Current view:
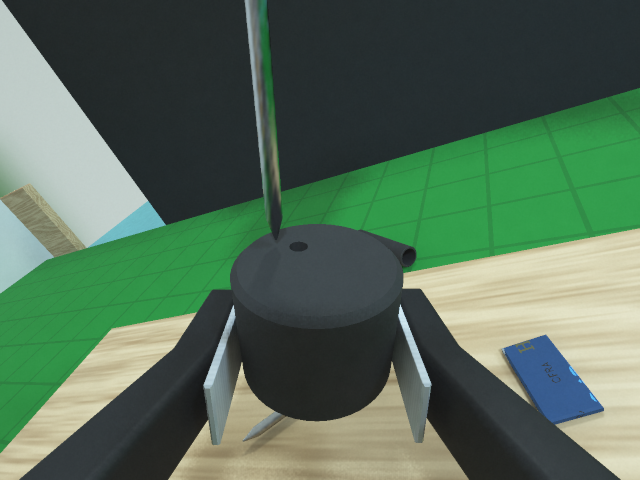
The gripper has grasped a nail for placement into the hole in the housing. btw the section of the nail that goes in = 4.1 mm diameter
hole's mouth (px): [298, 246]
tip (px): [276, 239]
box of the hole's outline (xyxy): [289, 241, 307, 251]
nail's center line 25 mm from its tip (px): [267, 138]
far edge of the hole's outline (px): [298, 241]
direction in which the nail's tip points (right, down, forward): [0.01, 0.86, 0.50]
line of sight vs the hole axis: 58°
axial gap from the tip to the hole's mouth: 2 mm
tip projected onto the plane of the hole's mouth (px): [276, 245]
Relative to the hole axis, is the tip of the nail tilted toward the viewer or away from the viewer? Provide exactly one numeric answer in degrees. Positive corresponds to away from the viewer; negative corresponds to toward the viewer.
-1
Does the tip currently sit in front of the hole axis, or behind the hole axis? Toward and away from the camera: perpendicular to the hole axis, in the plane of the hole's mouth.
behind
